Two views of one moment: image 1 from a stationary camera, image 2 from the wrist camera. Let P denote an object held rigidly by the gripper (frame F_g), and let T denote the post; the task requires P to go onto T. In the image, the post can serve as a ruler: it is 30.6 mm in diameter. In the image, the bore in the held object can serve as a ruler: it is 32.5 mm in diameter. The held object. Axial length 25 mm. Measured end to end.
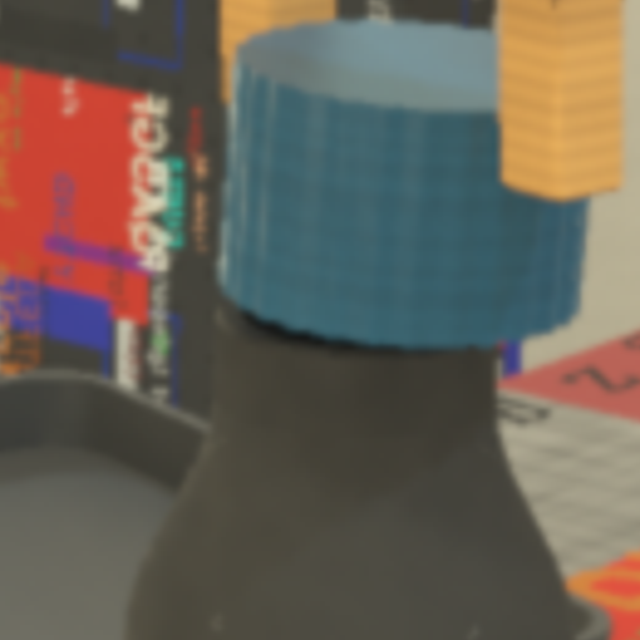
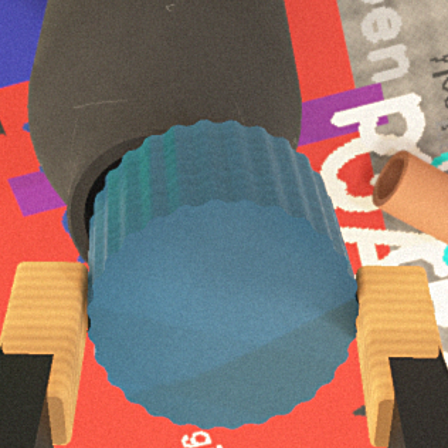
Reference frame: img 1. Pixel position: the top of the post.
(357, 313)
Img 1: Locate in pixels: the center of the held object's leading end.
(400, 292)
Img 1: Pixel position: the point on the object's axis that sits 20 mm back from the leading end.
(414, 108)
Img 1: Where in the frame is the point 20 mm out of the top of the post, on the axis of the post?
(361, 131)
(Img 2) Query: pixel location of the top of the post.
(163, 219)
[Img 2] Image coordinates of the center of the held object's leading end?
(213, 235)
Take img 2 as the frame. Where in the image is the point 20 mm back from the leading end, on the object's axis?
(222, 304)
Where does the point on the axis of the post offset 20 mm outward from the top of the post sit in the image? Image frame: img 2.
(162, 290)
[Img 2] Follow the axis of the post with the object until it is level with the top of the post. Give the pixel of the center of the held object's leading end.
(212, 221)
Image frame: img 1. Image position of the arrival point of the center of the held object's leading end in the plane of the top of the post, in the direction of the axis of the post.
(399, 331)
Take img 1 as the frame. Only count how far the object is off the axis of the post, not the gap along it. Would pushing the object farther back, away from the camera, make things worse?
No
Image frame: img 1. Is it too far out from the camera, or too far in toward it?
Too far in toward the camera, 6.3 mm.
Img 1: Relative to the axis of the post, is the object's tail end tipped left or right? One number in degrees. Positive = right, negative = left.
3
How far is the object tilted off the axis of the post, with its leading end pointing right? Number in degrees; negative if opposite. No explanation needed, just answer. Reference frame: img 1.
-3
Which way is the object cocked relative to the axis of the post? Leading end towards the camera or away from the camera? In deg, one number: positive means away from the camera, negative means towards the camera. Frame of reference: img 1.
1
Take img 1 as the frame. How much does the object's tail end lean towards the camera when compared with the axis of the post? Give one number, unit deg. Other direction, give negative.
1
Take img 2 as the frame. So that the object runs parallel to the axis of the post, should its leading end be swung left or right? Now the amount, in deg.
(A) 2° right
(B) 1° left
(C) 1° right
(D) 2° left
A
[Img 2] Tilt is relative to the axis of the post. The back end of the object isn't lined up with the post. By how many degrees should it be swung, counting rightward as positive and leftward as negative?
-2°
